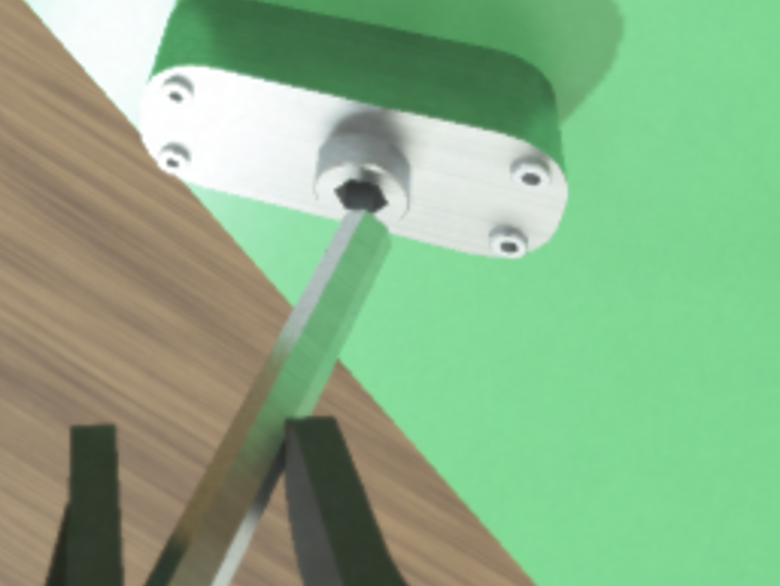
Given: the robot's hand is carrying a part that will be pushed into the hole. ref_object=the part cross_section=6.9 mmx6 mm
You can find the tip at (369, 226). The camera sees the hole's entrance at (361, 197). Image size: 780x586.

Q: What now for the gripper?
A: Swing the part's tail end 18.9° right, pivoting on its tip. Roll it 14.8° counterclockwise, as seen from its tail end. Move the part 1 mm left. Then guide it straight in.
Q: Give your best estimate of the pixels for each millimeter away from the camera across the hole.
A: 4.7
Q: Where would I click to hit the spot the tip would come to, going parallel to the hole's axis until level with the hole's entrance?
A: (371, 200)
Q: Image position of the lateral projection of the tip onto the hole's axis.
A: (359, 223)
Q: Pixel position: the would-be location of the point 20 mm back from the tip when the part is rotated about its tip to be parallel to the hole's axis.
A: (360, 377)
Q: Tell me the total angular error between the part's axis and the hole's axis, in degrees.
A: 19.0
